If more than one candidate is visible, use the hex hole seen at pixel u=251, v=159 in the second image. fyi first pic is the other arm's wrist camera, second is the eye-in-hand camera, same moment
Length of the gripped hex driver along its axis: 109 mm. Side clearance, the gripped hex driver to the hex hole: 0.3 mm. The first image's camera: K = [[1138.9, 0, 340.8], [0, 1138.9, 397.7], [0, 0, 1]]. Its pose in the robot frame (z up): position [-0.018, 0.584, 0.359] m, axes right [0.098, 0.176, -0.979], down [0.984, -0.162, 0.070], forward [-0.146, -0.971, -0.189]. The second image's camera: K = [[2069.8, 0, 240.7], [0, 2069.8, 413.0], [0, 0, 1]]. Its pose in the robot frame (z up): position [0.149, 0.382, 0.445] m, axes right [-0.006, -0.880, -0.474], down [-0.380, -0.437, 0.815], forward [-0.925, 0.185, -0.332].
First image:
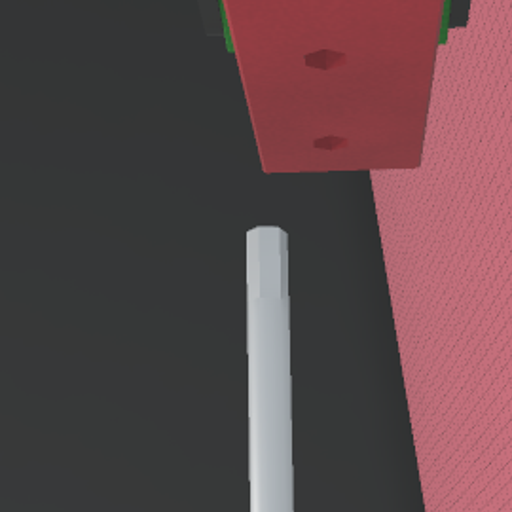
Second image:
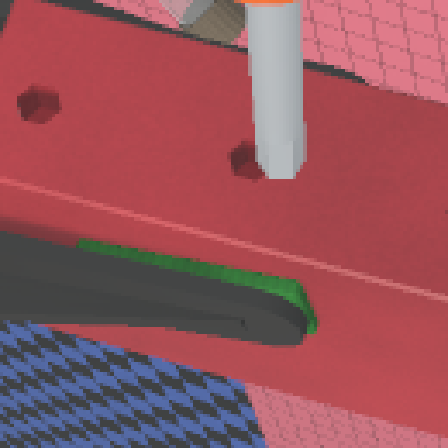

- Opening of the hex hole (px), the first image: [325, 59]
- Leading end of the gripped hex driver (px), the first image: [266, 230]
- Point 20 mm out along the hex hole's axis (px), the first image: [329, 205]
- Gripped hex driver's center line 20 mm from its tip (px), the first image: [269, 376]
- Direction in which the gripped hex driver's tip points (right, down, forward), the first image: [-0.03, -0.99, 0.16]
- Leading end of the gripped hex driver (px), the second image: [281, 161]
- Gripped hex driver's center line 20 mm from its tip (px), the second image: [277, 80]
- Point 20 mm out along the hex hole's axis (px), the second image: [245, 86]
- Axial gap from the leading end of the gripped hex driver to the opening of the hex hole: 20.9 mm
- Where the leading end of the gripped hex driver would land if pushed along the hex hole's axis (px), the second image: [284, 233]
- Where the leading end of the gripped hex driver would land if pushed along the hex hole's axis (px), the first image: [264, 85]
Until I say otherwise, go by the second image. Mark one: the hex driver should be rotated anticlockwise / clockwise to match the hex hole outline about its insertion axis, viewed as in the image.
clockwise
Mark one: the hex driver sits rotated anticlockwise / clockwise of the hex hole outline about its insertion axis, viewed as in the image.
anticlockwise
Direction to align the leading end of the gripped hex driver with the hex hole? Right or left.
Left
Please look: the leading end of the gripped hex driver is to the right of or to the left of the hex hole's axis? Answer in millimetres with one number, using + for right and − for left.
3.6
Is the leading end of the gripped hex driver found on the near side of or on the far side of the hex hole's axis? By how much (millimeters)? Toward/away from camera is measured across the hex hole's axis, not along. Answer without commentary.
10.6 mm to the near side
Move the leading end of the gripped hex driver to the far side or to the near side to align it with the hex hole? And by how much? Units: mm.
10.6 mm to the far side
